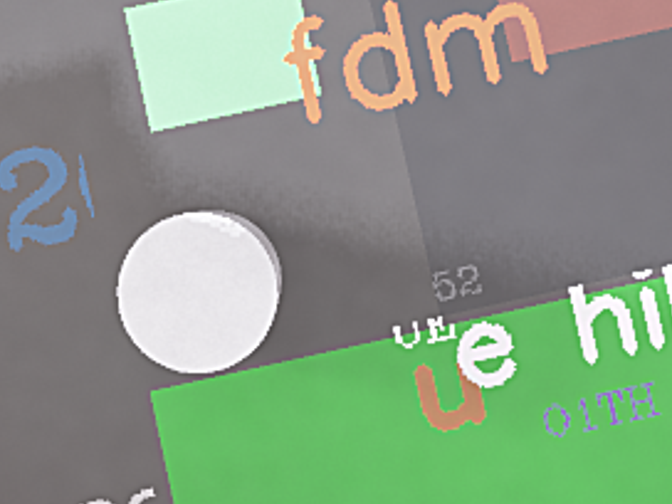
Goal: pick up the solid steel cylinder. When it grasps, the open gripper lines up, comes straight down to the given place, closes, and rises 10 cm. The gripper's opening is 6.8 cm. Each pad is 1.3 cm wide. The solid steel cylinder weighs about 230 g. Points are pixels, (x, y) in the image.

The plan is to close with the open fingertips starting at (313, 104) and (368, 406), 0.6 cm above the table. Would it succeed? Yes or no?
No
